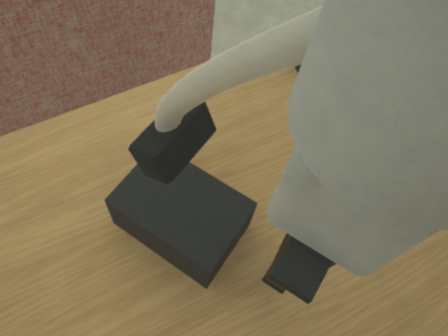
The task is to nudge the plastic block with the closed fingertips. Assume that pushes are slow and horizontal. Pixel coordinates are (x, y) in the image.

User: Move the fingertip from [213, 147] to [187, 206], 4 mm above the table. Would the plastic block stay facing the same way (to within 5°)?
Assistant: Yes.
